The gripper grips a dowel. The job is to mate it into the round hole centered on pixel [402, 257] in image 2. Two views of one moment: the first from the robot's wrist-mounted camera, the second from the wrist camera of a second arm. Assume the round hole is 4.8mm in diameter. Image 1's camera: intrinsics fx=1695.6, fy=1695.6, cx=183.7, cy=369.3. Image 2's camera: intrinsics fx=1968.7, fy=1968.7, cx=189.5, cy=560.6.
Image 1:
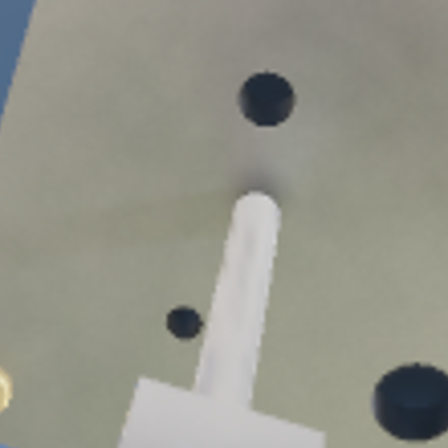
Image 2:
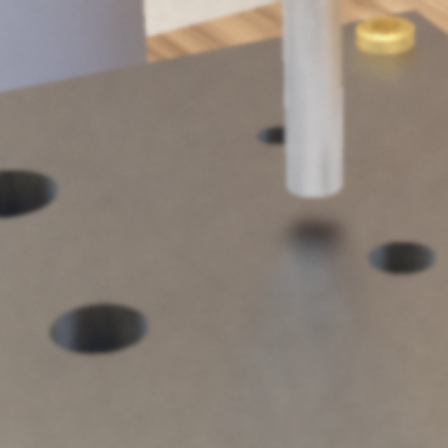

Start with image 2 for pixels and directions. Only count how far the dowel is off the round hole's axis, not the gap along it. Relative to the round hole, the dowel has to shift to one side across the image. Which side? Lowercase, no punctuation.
right
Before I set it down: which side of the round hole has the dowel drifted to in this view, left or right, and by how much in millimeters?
Left, 6.1 millimeters
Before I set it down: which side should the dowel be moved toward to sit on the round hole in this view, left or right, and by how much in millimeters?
Right, 6.1 millimeters
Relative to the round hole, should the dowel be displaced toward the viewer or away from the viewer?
Toward the viewer
